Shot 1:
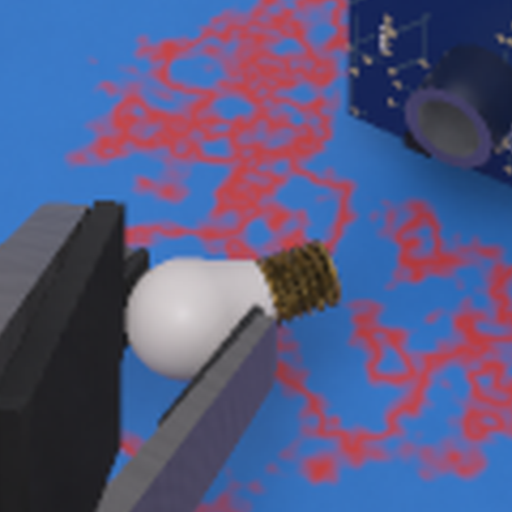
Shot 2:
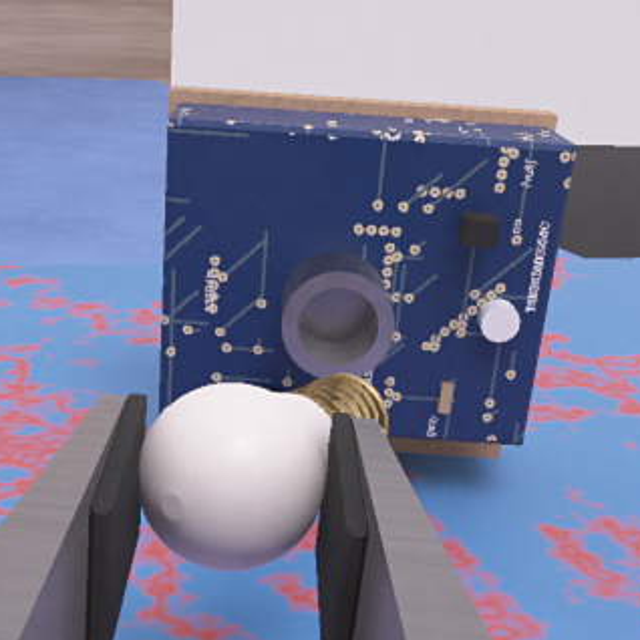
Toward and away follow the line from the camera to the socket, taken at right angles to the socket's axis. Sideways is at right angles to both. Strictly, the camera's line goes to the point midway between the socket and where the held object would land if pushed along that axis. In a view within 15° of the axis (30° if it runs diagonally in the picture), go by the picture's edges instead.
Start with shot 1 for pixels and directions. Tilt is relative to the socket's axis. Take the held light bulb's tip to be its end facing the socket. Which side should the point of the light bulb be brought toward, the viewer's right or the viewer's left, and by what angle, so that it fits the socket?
The viewer's left, 31°
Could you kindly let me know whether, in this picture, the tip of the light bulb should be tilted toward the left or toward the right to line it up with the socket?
The tip should be tilted toward the left.
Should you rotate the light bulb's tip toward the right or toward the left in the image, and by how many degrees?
Toward the left, 31°
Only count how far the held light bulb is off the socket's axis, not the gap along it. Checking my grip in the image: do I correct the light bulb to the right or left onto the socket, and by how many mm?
Right, 1 mm
